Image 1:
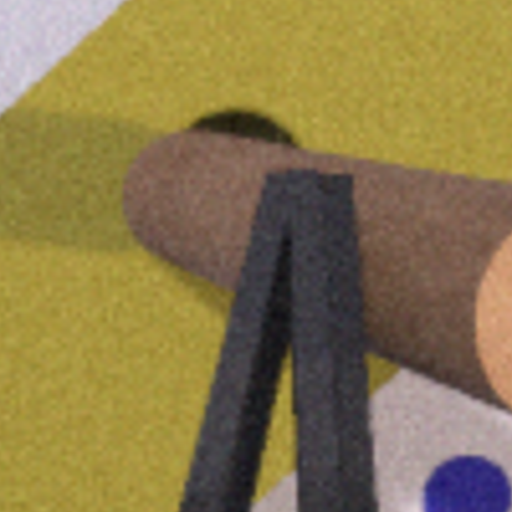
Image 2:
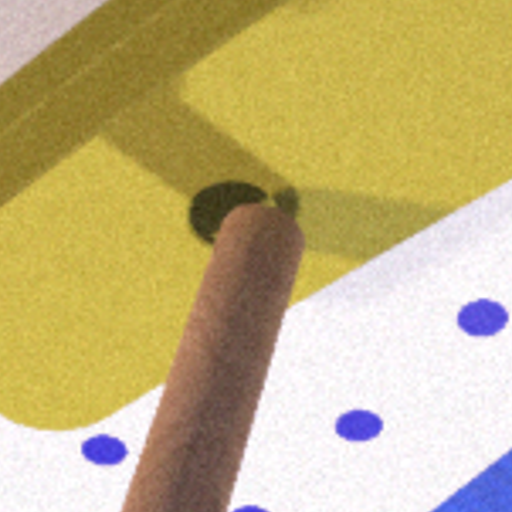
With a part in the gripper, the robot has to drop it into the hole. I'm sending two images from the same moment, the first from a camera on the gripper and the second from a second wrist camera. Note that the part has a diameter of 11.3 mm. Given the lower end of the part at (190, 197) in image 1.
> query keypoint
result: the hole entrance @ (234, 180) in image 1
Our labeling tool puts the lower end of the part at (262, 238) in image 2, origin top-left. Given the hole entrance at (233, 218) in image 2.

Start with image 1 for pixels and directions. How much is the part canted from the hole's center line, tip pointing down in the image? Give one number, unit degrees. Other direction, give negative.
1
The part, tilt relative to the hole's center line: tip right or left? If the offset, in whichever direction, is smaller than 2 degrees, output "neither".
left
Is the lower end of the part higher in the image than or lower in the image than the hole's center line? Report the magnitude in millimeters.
lower, 1.0 mm
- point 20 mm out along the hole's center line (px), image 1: (248, 200)
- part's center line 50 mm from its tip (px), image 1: (370, 253)
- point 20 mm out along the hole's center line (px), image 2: (229, 317)
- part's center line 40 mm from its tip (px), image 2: (192, 456)
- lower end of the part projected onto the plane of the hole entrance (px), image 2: (263, 214)
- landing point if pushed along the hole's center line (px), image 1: (188, 192)
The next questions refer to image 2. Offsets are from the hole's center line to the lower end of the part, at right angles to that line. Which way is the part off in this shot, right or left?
It's off to the right.
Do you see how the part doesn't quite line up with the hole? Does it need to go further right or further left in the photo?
It needs to go further left.
